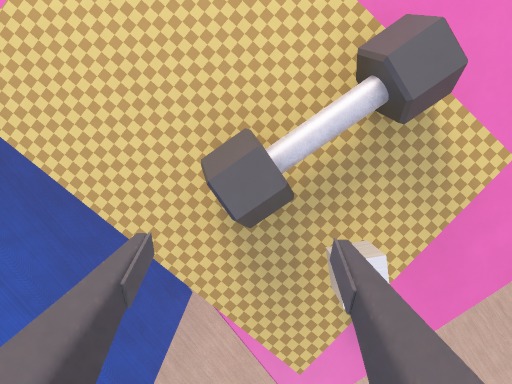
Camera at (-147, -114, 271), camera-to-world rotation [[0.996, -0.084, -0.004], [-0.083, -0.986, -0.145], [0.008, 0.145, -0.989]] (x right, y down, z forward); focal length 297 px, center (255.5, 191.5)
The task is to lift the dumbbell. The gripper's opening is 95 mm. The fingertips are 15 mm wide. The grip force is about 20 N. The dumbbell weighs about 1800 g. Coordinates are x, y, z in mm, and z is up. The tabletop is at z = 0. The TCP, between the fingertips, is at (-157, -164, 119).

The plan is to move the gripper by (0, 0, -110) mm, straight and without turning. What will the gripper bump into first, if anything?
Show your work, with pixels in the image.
Path of the gripper's tip: (242, 246) to (247, 206)
Height above the table: 119 mm to 9 mm
Nothing is in the way.
Answer: Nothing
